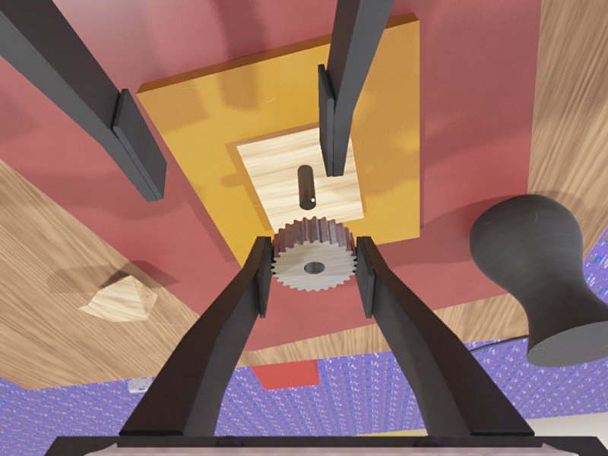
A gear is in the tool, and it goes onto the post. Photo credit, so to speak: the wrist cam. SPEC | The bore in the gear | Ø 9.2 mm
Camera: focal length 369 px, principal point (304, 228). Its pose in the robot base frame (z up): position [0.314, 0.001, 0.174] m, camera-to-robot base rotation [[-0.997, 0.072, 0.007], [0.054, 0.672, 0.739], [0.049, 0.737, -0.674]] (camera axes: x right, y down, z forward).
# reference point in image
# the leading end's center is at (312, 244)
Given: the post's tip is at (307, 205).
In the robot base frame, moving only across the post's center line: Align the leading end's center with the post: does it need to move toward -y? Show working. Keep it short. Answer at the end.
Move to the right ≈ -0.8 mm, along [-1.00, -0.02, 0.00]
Move further from the camera ≈ -1.3 mm, along [-0.02, 1.00, 0.00]
y: -0.8 × -0.02 + -1.3 × 1.0 = -1.3 mm
So: Yes
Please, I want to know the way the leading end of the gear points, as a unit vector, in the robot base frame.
[-0.01, -0.01, -1.00]
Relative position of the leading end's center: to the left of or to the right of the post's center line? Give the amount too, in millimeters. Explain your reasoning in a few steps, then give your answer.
Leading end at (312, 244), post at (307, 205)
Gap along the axis ≈ 24.1 mm
Pushed straight on, it lands at (309, 207)
Its miss has a component of 1.5 px to the right
Scale that way ≈ 2.02 px/mm
Offset = 1.5 / 2.02 = 0.7 mm
So: 0.7 mm right
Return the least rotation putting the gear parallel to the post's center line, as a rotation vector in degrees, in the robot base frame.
[1, 0, 0]
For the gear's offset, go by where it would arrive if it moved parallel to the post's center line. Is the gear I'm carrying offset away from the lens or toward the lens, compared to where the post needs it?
It's offset away from the lens.
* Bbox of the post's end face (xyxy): [300, 200, 315, 210]
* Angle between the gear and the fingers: 26°
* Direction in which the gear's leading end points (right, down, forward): [-0.04, -0.75, 0.66]
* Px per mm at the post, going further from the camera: 1.5
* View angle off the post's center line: 44°
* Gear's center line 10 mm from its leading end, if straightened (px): (314, 261)
